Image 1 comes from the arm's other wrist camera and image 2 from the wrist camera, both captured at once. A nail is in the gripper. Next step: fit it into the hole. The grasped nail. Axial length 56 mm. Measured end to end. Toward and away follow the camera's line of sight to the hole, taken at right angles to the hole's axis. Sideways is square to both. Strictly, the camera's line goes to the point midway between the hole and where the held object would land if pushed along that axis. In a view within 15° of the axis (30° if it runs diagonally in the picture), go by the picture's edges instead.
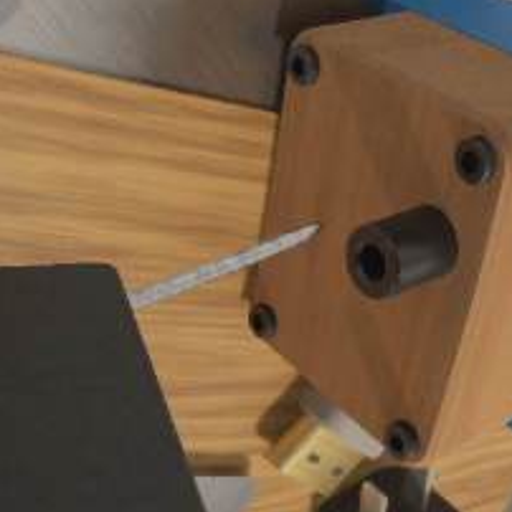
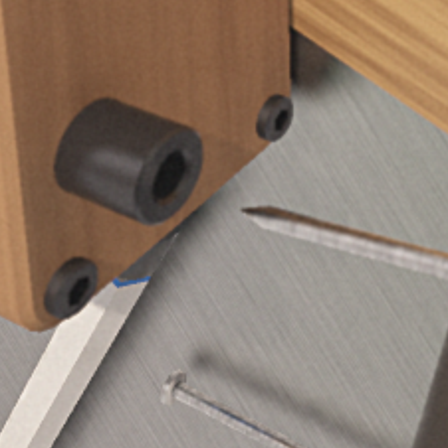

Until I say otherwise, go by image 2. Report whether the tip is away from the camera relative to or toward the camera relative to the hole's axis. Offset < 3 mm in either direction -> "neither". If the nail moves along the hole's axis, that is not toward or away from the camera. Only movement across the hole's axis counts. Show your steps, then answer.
Image 2: tip at [241, 209], hole at [172, 176]
Image 1: tip at [323, 225], hole at [369, 263]
Let g be the gap along the axis, d the offset away from image 2's camera, and s the offset downward in image 2
s ≈ 0.5 mm
In image 2 it looks 8.2 mm out along the axis: 0.83 g + 0.56 d = 8.2
In image 1 it looks -6.6 mm across the axis (down is positive): -1.0 d - 0.03 s = -6.6
Solving: g = 5.4 mm, d = 6.6 mm
=> Away
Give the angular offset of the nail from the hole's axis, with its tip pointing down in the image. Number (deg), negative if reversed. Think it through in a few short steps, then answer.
Tip at [241, 209]
20 mm back along its center line: [399, 252]
If it were straight, that would be at [399, 272]
The difference has a component of 18.1 px up in the image
At about 10.85 px/mm, that's 18.1 / 10.85 = 1.7 mm
Its back end leans asin(1.7 / 20) = 5° that way, so its tip points down in the image
=> 5
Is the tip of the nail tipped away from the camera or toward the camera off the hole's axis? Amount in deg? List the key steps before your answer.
If it were straight, the nail would be seen about 59° from end-on
It's seen about 55° from end-on
Its back end leans 59 - 55 = 4° toward the camera, so its tip points away from the camera
=> Away, 4°
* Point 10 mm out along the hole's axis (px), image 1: [310, 284]
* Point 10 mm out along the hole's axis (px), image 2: [248, 206]
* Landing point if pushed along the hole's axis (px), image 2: [201, 194]
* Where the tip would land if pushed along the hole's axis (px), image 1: [355, 215]
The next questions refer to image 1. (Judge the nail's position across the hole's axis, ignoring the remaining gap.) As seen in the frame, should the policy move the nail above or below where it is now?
Below
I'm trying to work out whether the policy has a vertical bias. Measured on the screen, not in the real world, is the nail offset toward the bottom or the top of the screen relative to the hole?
Top
